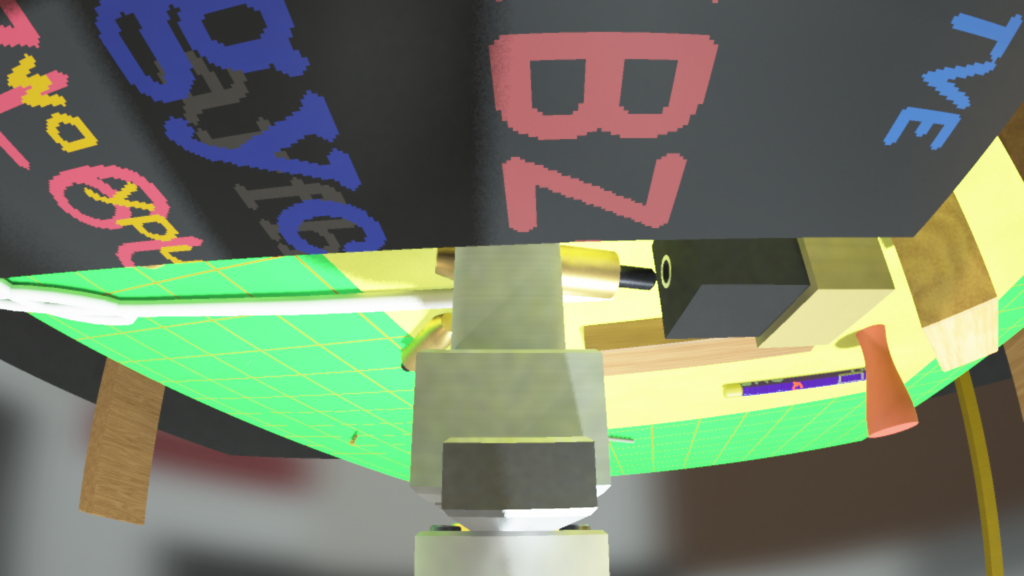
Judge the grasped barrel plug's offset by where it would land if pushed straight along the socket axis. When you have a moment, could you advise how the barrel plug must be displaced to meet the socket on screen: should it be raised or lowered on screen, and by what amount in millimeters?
Raised, 2 mm

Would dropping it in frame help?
No

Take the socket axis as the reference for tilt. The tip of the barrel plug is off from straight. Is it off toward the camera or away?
away

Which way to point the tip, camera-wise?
Toward the camera.

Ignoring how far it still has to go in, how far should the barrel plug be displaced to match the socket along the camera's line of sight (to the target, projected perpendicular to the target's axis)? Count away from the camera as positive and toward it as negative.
-4 mm

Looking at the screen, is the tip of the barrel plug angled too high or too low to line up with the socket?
Too low

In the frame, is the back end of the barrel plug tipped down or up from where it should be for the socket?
up
